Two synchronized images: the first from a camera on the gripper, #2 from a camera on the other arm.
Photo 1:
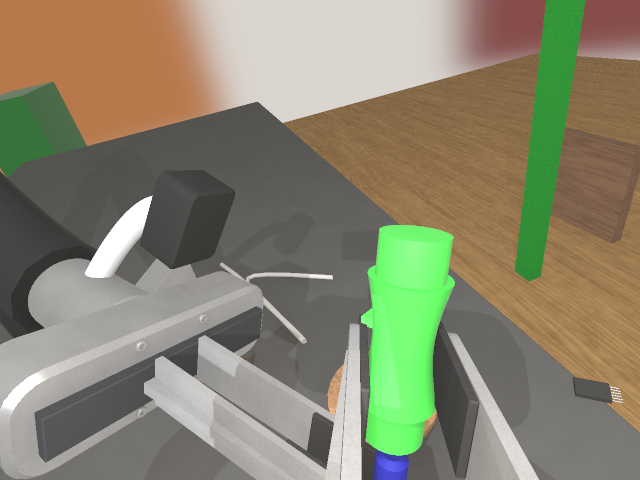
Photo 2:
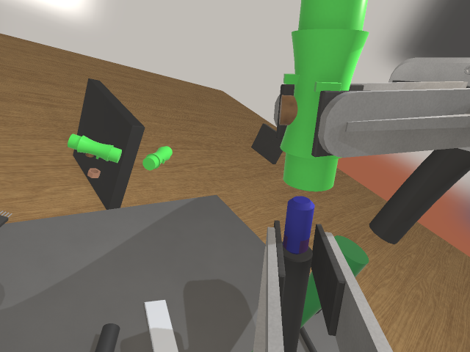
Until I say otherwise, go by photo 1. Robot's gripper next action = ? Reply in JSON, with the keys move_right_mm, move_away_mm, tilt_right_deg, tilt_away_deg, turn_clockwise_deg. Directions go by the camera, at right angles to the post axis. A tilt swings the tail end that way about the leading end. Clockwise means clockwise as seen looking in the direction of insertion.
{"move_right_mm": 1.2, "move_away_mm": 0.9, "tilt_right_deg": 0, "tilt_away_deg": 0, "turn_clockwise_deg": 0}
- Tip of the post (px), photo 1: (392, 452)
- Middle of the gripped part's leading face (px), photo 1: (391, 431)
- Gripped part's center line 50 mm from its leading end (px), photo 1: (409, 285)
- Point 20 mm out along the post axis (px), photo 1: (399, 400)
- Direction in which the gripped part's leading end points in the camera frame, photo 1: [-0.05, 0.97, 0.25]
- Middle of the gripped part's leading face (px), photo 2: (307, 181)
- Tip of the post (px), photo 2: (301, 199)
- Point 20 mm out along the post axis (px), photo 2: (308, 153)
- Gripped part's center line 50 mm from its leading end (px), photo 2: (327, 42)
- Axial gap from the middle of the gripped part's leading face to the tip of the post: 9 mm
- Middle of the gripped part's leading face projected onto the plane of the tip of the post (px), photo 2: (305, 200)
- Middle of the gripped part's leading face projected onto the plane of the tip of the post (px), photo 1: (388, 454)

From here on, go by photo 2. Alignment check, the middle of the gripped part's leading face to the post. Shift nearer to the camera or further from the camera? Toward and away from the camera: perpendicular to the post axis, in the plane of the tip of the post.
Further
